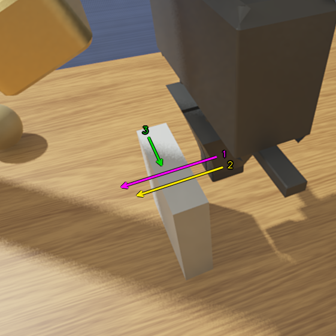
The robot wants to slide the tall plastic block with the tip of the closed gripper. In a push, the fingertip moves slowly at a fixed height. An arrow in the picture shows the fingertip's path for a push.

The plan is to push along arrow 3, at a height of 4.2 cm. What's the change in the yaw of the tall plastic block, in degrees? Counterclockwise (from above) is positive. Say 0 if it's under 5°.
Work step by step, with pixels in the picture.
The push goes from [148, 137] to [161, 164].
In the picture, it goes mostly down.
The center of mass is at [176, 202]. Projected to the push's height, it's at [174, 192].
The push's line passes through the center of mass.
Pushing down, through the center of mass, slides it with almost no turn.
Answer: 0
